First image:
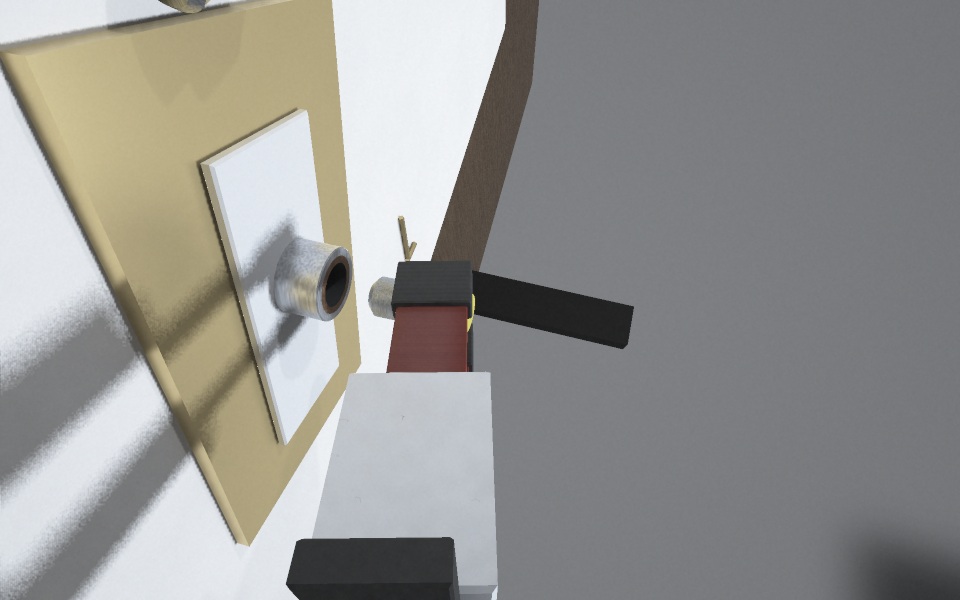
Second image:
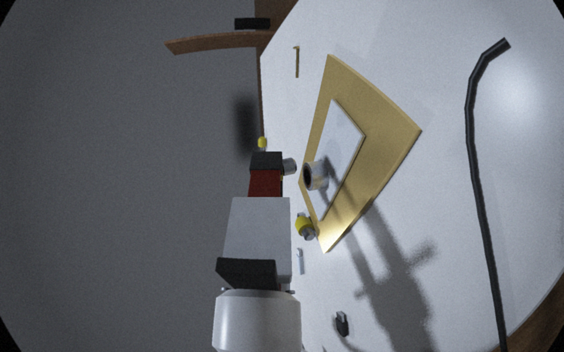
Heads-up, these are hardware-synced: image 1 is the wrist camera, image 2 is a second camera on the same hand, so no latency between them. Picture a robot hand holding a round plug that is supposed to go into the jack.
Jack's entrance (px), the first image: (336, 284)
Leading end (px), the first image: (374, 295)
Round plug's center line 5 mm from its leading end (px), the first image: (387, 297)
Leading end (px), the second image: (295, 165)
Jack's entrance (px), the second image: (307, 176)
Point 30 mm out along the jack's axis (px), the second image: (274, 181)
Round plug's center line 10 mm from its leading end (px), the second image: (284, 167)
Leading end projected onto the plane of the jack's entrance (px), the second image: (305, 163)
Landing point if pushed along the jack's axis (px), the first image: (349, 289)

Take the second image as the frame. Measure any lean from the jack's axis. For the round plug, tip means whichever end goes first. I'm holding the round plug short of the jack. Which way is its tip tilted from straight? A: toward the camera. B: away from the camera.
A

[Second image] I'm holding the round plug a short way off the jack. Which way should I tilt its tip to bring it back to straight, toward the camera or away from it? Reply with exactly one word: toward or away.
away

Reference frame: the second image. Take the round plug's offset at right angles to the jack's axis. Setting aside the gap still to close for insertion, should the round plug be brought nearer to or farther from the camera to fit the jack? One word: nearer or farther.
farther

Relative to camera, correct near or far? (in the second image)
Far

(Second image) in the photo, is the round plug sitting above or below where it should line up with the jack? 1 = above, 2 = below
1

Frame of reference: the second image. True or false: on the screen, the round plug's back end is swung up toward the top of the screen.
False

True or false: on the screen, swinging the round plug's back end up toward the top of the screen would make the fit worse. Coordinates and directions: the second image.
False

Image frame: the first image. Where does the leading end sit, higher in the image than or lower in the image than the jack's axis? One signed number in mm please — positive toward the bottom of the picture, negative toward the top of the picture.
0.5

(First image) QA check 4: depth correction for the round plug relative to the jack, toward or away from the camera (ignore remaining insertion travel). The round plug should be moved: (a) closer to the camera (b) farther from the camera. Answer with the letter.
a

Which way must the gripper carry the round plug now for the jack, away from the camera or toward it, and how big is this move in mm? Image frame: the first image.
Toward the camera, 11.7 mm.
